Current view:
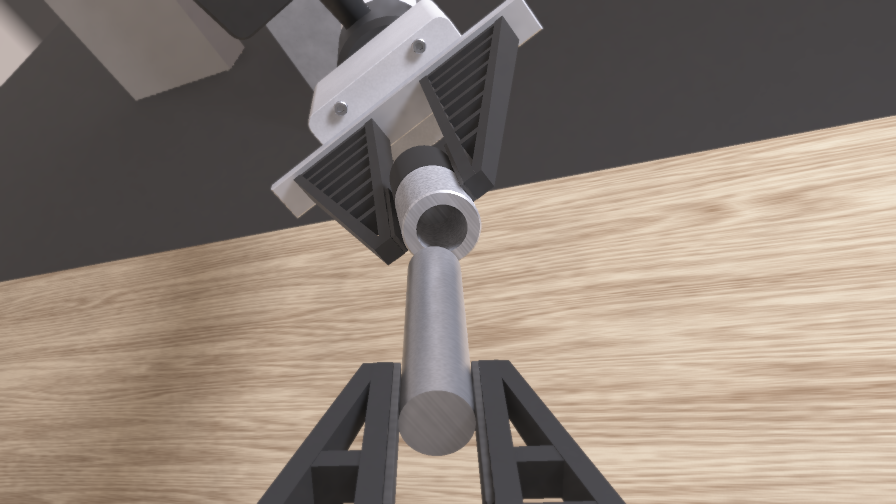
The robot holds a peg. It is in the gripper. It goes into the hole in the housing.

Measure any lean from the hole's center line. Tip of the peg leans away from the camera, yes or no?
Yes

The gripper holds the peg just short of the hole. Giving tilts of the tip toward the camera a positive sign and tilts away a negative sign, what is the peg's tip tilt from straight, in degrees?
-2.2°

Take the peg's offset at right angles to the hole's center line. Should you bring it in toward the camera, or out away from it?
In toward the camera

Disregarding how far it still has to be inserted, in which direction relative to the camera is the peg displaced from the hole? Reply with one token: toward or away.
away

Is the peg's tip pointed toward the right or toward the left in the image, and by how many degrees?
Toward the right, 6.1°

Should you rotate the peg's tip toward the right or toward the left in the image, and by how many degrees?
Toward the left, 6.1°

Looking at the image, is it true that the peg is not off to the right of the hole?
Yes
